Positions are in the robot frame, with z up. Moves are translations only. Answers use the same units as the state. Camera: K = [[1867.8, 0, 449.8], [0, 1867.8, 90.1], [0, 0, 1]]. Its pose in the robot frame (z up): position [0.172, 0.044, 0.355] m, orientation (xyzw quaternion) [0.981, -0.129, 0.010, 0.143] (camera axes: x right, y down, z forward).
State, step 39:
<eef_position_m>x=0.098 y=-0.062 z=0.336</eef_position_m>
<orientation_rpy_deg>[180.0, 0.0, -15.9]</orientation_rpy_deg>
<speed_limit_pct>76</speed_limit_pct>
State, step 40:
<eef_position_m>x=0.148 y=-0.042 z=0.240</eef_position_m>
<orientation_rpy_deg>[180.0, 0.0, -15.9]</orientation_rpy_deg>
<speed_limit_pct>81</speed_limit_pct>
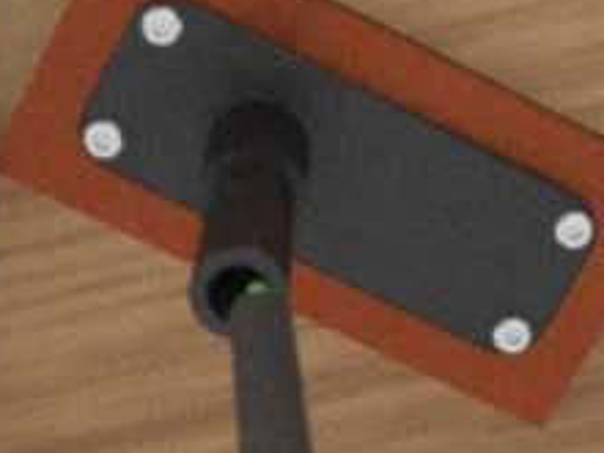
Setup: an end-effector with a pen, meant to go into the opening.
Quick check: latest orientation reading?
[180.0, 0.0, -15.9]
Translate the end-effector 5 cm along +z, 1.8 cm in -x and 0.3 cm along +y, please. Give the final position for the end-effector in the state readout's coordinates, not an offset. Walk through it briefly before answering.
Now at x=0.148 y=-0.042 z=0.240
Move by x=-0.018 y=0.003 z=0.050
x: 0.148 - 0.018 = 0.130
y: -0.042 + 0.003 = -0.039
z: 0.240 + 0.050 = 0.290
So: x=0.130 y=-0.039 z=0.290
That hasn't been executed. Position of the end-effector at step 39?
x=0.098 y=-0.062 z=0.336
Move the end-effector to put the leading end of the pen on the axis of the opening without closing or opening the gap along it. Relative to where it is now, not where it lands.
x=-0.006 y=-0.009 z=0.000
